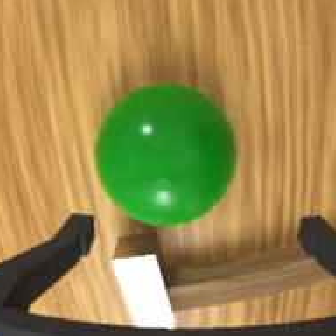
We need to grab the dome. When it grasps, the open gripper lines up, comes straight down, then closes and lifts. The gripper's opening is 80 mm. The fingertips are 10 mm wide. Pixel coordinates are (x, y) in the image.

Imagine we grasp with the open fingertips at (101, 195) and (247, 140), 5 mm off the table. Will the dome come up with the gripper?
Yes.
